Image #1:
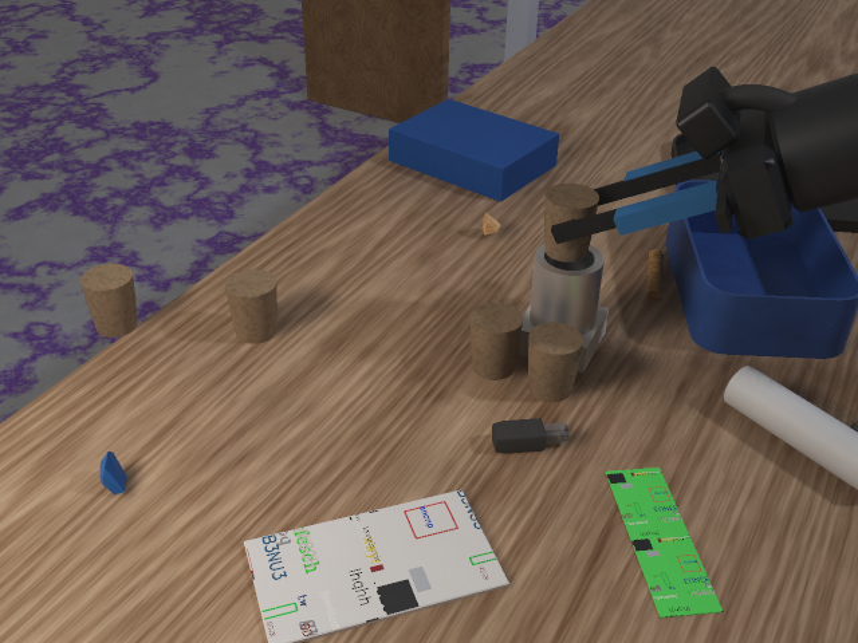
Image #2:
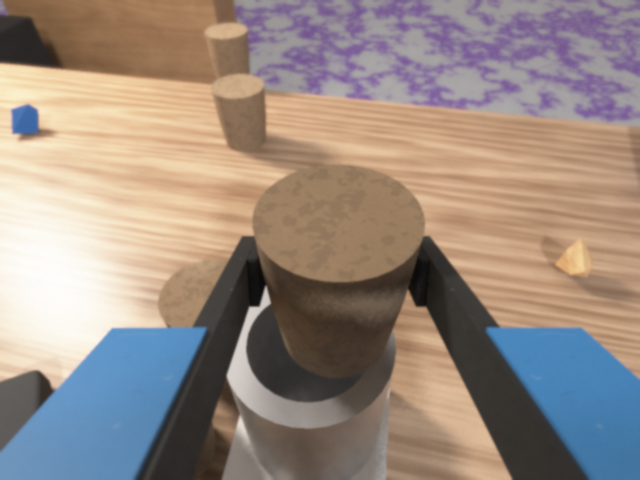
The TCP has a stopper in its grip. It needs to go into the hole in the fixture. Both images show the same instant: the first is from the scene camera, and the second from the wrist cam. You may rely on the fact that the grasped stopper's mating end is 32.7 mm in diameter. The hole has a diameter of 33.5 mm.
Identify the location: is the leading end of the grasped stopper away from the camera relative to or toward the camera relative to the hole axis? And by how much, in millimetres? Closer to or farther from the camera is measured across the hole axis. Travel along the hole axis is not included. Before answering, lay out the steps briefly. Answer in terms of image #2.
Image #2: leading end at (335, 329), hole at (309, 340)
Image #1: leading end at (566, 251), hole at (569, 257)
Let g be the gap along the axis, d the offset away from image #2's camera, and s the offset to the right in image #2
s ≈ 7.0 mm
In image #2 it looks 2.7 mm out along the axis: 0.52 g + 0.85 d - 0.05 s = 2.7
In image #1 it looks 3.9 mm out along the axis: 0.85 g + 0.05 d + 0.52 s = 3.9
Solving: g = 0.1 mm, d = 3.5 mm
Answer: Away, 3.5 mm
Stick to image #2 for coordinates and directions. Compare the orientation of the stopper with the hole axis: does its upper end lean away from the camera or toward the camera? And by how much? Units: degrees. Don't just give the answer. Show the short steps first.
If it were straight, the stopper would be seen about 33° from end-on
It's seen about 33° from end-on
Its upper end leans 33 - 33 = 0°
Answer: 0°
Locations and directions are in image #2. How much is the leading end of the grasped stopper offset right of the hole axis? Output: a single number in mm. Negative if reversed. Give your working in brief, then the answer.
Leading end at (335, 329), hole at (309, 340)
Gap along the axis ≈ 0.2 mm
Pushed straight in, it lands at (335, 329)
Its miss has a component of 26.1 px right
Scale that way ≈ 3.73 px/mm
Offset = 26.1 / 3.73 = 7.0 mm
Answer: 7.0
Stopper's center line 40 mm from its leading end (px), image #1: (571, 198)
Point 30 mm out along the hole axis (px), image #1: (574, 217)
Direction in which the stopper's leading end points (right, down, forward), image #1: [-0.01, 0.81, 0.58]
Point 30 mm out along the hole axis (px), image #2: (305, 266)
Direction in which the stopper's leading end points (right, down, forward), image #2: [0.01, 0.70, 0.71]
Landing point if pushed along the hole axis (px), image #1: (566, 251)
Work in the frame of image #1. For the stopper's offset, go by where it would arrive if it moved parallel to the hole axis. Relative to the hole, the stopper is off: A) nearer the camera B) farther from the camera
B
